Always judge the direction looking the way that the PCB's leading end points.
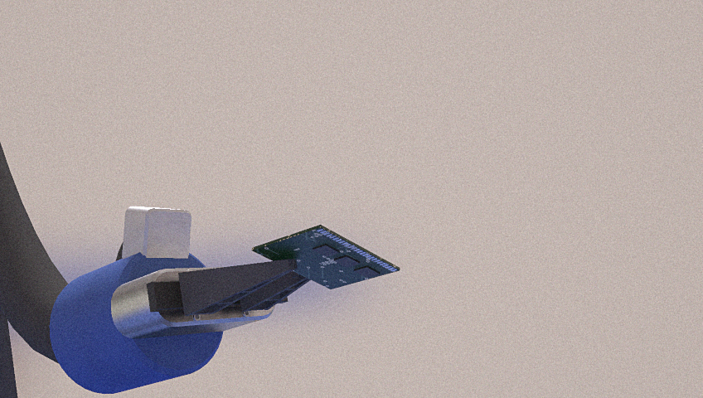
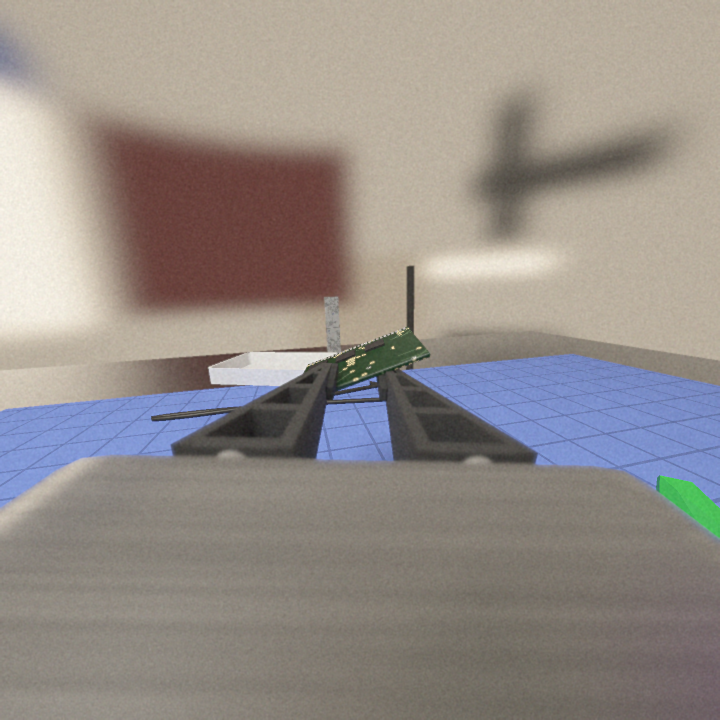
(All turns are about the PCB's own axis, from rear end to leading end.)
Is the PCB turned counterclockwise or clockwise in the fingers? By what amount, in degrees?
counterclockwise, 23°
